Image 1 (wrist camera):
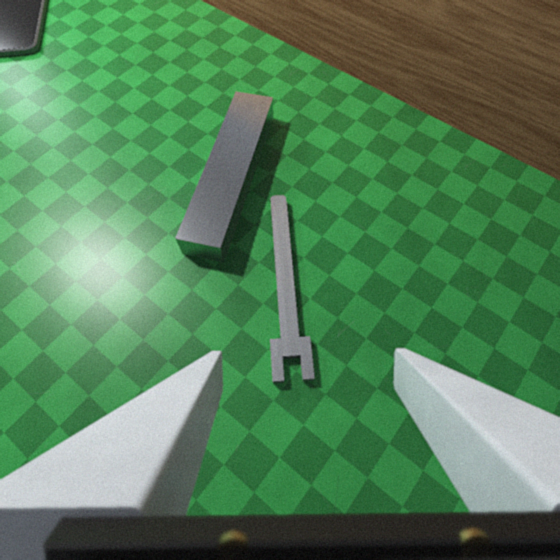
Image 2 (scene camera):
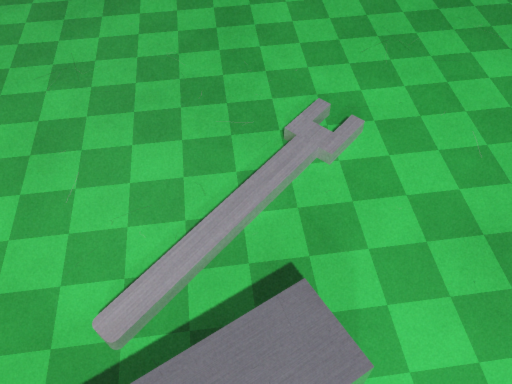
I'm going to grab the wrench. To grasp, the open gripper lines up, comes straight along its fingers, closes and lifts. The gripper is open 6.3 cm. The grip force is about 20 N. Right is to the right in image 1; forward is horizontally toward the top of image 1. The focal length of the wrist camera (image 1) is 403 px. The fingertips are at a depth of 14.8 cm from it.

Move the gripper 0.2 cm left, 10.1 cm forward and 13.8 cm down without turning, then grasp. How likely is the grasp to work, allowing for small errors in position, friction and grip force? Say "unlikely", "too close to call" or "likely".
too close to call

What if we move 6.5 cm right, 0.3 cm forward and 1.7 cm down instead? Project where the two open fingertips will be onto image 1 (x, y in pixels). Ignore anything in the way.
(387, 372) and (542, 370)

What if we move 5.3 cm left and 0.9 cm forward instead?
(85, 345) and (251, 343)

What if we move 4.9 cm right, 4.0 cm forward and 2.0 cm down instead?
(341, 291) and (480, 289)

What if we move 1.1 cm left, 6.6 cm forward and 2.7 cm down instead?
(216, 251) and (343, 250)
